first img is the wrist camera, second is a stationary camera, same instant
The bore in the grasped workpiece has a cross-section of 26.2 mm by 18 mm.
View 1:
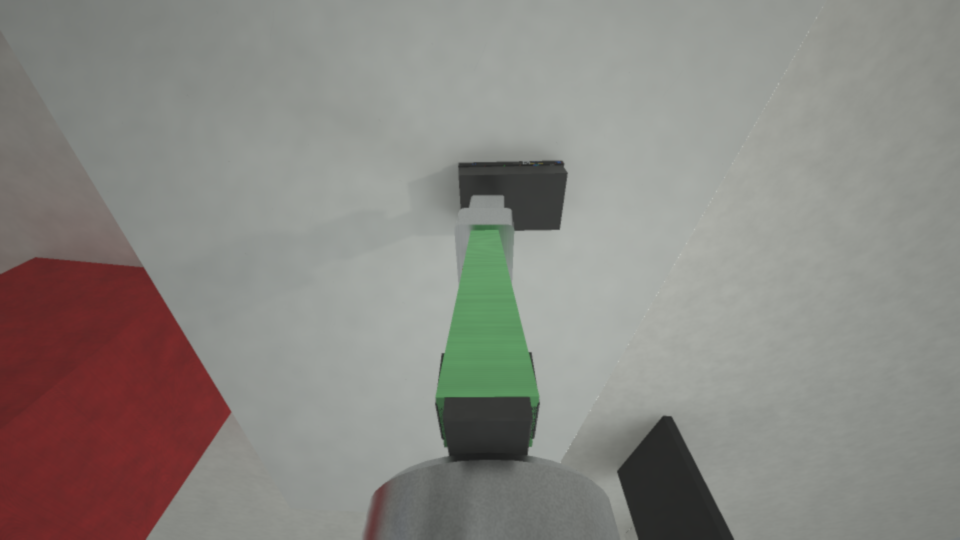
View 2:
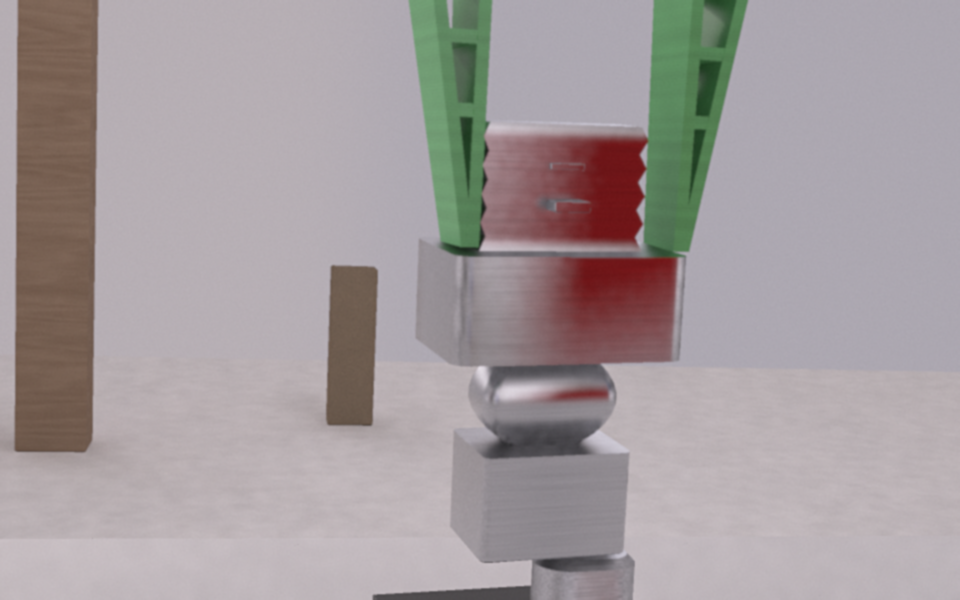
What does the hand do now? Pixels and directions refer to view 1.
Swing the grasped workpiece's tail end 3° to the right, pivoting on its leading end. Move the grasped workpiece 0.0041 m to the left and 0.0107 m away from the viewer. Then push it straight on.
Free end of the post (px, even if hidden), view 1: (483, 226)
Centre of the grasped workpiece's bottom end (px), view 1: (487, 216)
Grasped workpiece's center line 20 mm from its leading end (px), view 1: (487, 227)
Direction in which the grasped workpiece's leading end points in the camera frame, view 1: [0.05, -0.57, 0.82]
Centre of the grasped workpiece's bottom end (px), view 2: (535, 539)
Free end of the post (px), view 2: (584, 552)
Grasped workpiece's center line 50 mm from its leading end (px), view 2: (545, 326)
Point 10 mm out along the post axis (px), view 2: (586, 509)
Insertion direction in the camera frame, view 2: [-0.04, 0.99, 0.11]
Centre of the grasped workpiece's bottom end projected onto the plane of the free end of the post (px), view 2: (534, 549)
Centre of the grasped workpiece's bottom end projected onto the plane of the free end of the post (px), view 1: (487, 214)
